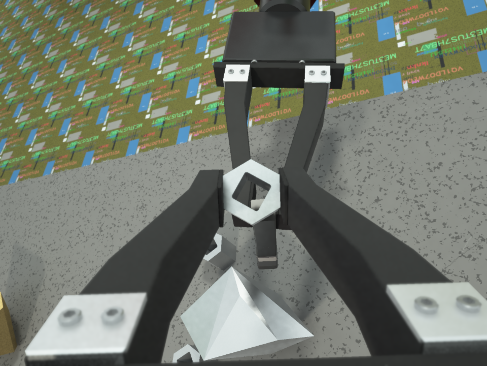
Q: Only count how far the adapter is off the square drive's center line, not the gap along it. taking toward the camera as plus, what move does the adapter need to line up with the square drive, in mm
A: +1.0 mm
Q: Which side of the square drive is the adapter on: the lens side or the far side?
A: the far side
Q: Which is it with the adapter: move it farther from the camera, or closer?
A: Move it closer to the camera, 1.0 mm.
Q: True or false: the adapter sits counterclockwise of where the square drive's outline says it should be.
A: False.
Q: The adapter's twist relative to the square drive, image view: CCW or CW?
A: CW
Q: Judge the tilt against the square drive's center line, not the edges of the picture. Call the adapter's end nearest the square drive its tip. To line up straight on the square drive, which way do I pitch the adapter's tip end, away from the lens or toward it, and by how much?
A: Toward the lens, 20°
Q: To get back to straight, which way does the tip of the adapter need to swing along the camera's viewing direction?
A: Toward the camera
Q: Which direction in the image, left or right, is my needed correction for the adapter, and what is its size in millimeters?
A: Right, 4.9 mm
